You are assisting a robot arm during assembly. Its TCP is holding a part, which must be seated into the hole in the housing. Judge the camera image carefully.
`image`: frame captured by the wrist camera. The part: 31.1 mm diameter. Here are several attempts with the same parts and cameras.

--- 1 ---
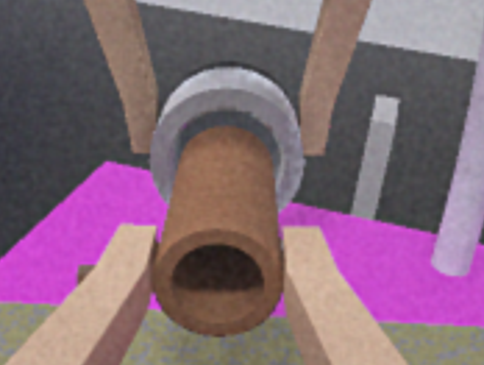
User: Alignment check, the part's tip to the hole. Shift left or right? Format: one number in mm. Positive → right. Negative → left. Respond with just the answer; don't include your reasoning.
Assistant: 0.0
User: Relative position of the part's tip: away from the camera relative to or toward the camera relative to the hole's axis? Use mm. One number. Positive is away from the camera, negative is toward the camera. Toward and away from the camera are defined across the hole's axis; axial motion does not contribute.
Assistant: 0.0
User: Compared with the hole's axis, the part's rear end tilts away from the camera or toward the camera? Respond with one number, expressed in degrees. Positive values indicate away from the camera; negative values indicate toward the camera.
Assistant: 0
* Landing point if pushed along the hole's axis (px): [226, 163]
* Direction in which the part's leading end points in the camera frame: [0.00, -0.39, 0.92]
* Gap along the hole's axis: 6.8 mm

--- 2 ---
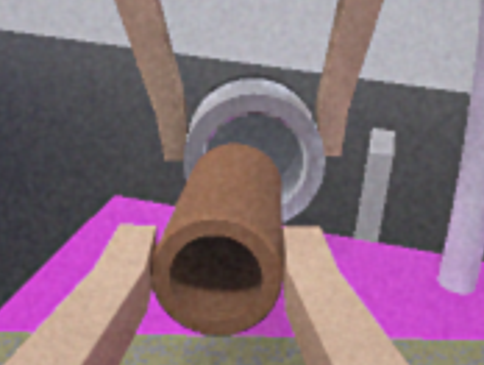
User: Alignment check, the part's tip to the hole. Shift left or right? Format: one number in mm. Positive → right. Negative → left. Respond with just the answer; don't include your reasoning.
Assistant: 6.9
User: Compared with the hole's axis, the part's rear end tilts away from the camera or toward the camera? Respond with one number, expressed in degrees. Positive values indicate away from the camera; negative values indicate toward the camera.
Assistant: -3
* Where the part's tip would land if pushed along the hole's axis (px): [235, 163]
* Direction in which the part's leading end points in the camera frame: [0.05, -0.28, 0.96]
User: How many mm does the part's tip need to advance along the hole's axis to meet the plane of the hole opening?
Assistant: Hard to tell from this far: about 19 to 43 mm. A closer look would settle it.

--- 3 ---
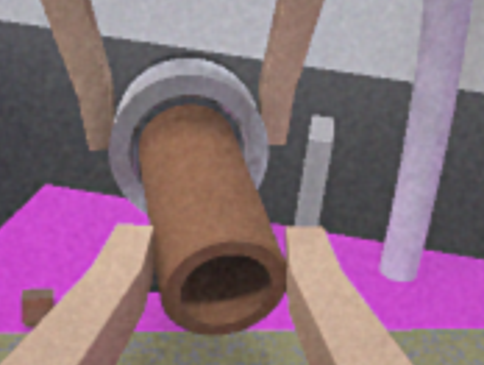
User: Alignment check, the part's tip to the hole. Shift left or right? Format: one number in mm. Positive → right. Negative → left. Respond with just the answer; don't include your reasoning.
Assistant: 0.6
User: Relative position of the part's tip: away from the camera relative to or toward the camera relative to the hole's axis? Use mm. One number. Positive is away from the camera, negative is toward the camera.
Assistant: -3.1
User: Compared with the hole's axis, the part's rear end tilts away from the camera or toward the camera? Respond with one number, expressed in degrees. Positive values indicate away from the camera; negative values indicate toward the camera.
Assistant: 12
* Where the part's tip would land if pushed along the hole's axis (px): [187, 144]
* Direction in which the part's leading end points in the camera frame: [-0.21, -0.53, 0.82]
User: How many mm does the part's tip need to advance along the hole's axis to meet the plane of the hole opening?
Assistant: Hard to tell from this far: about 0 to 20 mm. A closer look would settle it.

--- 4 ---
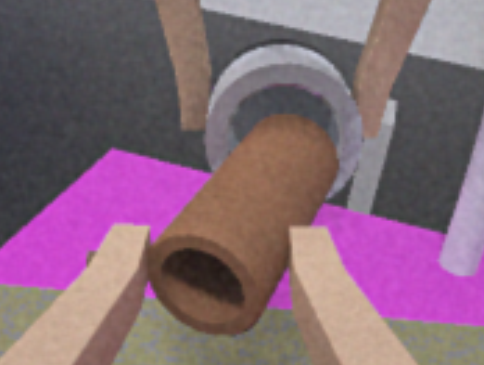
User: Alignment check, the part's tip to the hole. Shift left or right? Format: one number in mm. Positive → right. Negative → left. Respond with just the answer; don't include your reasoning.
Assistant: -1.5
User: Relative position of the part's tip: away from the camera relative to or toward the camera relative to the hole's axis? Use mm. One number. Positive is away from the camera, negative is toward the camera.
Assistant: 2.9
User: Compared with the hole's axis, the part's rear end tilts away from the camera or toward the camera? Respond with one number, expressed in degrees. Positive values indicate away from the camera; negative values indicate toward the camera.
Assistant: 3
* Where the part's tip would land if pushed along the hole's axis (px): [289, 148]
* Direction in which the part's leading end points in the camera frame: [0.37, -0.47, 0.80]
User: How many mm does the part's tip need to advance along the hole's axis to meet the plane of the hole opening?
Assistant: Hard to tell from this far: about 2 to 24 mm. A closer look would settle it.

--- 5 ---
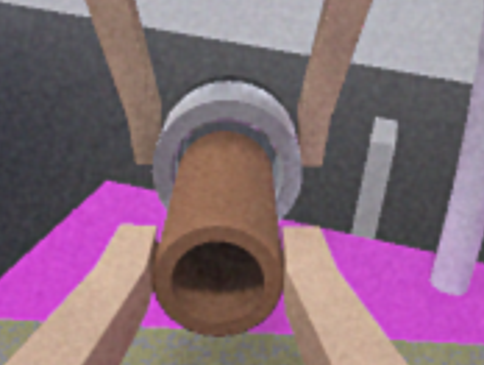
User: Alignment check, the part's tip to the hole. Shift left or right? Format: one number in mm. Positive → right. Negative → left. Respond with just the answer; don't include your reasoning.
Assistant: 0.5
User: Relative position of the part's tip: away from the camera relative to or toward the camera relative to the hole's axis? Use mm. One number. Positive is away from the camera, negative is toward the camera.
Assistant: -3.4
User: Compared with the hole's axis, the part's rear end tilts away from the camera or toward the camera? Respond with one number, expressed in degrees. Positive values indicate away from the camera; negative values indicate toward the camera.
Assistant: 0
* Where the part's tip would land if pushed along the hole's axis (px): [226, 163]
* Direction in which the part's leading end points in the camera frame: [0.00, -0.36, 0.93]
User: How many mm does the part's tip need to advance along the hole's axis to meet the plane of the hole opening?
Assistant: Hard to tell from this far: about 5 to 28 mm. A closer look would settle it.

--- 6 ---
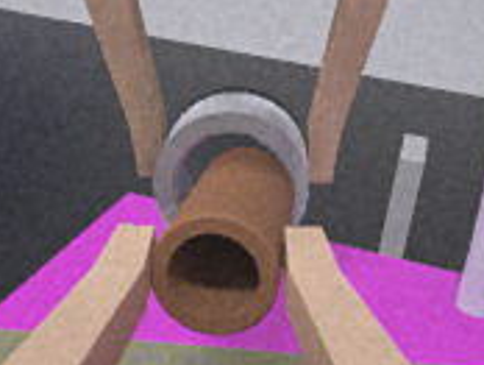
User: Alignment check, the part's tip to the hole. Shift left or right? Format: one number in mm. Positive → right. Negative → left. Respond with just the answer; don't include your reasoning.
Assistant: -5.7
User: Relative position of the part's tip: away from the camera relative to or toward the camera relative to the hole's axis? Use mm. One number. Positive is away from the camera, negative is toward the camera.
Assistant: 0.3
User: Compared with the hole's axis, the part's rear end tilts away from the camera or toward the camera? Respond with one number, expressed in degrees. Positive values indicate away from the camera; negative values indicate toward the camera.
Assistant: -4
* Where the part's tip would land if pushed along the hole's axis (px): [247, 191]
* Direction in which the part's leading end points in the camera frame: [0.12, -0.26, 0.96]
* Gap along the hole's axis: 1.9 mm

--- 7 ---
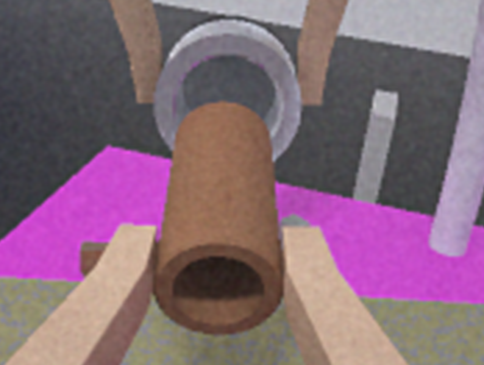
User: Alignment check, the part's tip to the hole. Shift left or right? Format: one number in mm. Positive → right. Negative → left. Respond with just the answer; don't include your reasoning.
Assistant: 0.3
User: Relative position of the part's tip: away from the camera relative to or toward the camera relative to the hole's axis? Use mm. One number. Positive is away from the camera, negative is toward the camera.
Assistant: 4.8
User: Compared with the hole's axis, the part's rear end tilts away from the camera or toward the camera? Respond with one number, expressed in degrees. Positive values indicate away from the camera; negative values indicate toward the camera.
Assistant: 10
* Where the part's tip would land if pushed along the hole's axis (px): [225, 120]
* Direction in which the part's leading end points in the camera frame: [-0.01, -0.54, 0.84]
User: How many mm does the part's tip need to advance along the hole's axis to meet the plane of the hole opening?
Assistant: Hard to tell from this far: about 17 to 41 mm. A closer look would settle it.

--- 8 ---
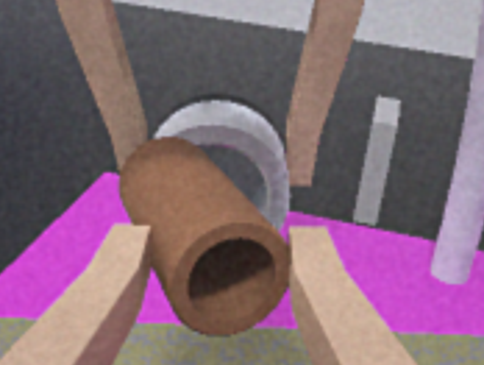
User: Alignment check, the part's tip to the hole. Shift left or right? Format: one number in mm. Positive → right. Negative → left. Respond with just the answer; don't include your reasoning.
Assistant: 16.3
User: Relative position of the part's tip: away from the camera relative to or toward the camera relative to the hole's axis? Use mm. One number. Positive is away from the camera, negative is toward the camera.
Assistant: -5.9
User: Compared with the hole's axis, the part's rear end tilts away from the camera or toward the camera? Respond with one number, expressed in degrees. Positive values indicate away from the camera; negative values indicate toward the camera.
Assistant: -7
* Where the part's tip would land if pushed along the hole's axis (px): [169, 172]
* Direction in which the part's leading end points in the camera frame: [-0.34, -0.32, 0.88]
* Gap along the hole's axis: 8.3 mm
